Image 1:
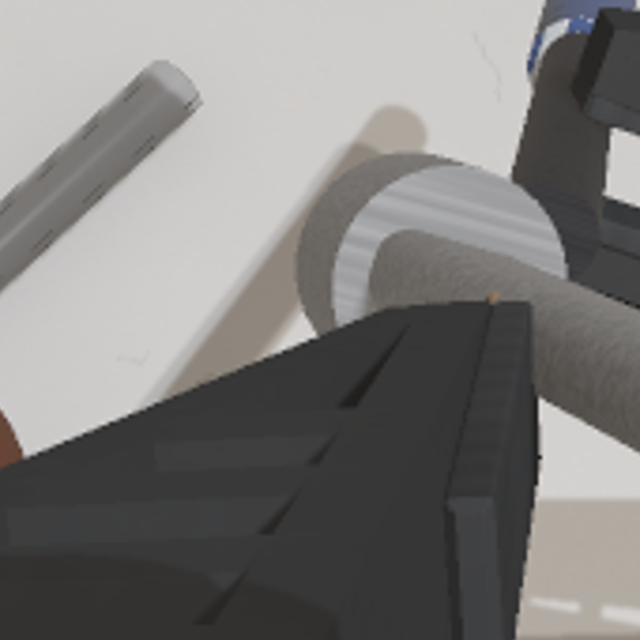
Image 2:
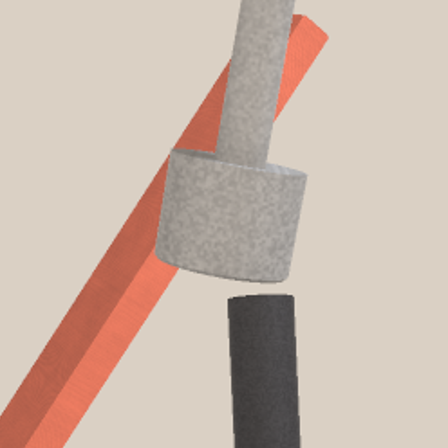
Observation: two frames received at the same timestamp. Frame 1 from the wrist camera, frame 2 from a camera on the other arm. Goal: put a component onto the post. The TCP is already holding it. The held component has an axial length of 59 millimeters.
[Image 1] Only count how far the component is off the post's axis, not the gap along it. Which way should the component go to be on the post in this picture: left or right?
right
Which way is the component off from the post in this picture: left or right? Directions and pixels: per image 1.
left
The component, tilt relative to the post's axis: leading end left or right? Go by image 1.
left
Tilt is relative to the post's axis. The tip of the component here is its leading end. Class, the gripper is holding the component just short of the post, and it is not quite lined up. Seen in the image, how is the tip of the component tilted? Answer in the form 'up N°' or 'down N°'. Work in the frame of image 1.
down 7°
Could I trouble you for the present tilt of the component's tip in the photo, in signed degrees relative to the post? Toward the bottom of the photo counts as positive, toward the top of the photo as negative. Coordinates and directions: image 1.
+7°
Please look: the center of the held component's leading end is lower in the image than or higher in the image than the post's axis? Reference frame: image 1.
lower
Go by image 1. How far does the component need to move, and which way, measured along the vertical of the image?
0.8 mm toward the top
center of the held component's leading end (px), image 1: (406, 264)
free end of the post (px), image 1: (548, 234)
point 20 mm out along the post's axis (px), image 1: (530, 333)
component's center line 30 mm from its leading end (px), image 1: (575, 345)
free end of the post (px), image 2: (260, 298)
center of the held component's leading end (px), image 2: (221, 267)
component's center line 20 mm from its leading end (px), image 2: (262, 32)
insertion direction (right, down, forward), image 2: [0.05, 1.00, 0.04]
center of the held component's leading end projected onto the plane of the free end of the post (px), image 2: (223, 307)
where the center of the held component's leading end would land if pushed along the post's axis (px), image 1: (412, 248)
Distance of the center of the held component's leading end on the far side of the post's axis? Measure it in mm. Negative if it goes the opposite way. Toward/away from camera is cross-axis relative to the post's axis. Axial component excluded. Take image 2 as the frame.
6.6
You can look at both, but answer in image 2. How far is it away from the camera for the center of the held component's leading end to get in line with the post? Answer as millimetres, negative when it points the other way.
-6.6
